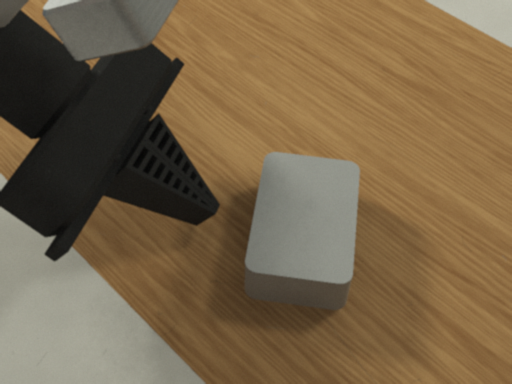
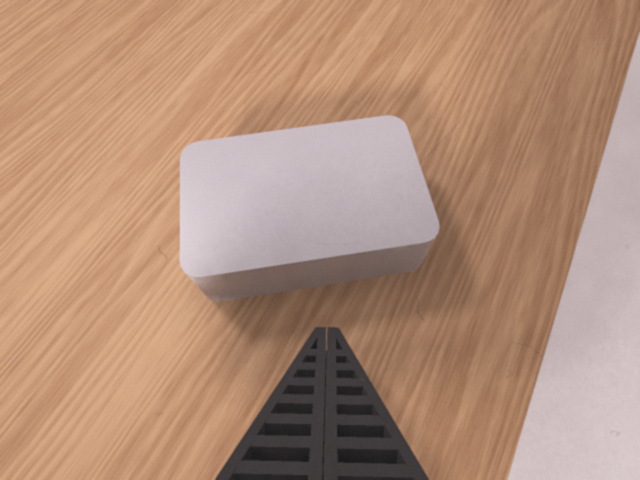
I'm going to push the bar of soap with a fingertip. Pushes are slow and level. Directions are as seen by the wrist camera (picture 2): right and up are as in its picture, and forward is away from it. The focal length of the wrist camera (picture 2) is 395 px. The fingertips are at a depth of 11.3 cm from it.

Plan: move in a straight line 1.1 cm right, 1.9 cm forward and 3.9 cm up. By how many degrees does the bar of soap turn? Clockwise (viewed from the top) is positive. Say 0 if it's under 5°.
-26
